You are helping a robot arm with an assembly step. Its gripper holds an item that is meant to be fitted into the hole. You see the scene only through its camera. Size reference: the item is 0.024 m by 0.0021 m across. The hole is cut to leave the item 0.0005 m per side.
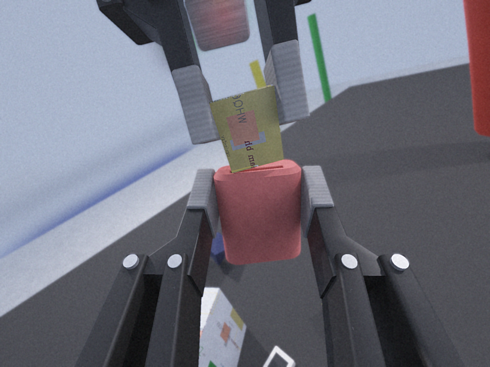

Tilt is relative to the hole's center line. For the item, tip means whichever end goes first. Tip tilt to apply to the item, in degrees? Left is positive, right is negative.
+7°
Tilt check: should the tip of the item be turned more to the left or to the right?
left
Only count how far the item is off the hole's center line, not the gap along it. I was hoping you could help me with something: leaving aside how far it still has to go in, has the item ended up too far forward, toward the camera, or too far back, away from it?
forward
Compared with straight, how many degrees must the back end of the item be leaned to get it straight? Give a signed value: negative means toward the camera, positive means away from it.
+18°
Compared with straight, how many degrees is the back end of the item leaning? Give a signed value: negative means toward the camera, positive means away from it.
-18°
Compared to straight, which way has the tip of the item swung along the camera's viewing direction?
Away from the camera
